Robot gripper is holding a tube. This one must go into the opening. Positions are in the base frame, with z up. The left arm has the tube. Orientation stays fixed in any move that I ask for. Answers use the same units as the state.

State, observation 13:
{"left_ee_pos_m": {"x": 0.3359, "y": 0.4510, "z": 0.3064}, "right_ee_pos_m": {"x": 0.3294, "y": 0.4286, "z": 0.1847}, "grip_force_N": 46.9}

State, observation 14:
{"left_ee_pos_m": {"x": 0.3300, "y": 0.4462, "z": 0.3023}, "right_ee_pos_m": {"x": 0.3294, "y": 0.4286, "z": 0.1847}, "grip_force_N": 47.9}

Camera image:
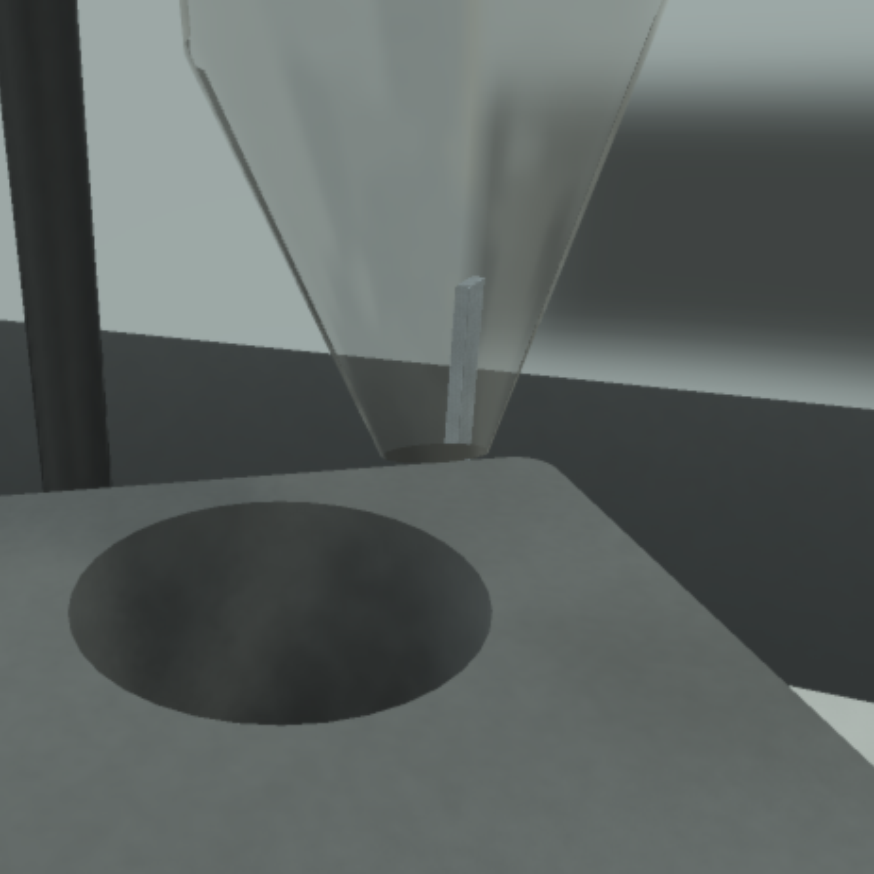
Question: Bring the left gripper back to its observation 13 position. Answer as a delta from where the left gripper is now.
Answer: {"x": 0.0059, "y": 0.0048, "z": 0.0041}
